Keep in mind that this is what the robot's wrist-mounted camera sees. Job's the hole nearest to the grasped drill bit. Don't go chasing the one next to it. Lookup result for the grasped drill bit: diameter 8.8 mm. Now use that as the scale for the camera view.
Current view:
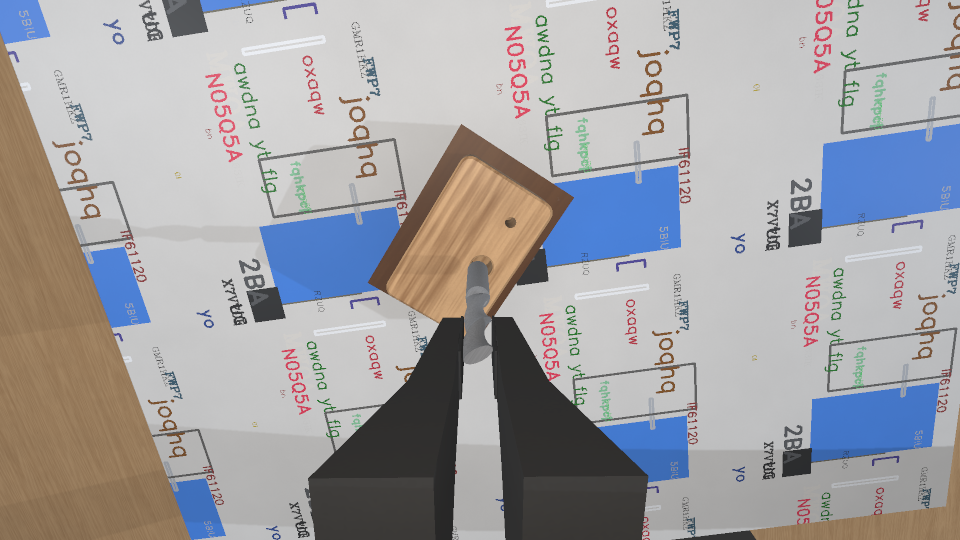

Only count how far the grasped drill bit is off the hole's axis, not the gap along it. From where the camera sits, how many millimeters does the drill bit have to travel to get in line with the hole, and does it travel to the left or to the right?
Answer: 1.8 mm, to the right
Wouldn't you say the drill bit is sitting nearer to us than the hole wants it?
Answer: Yes
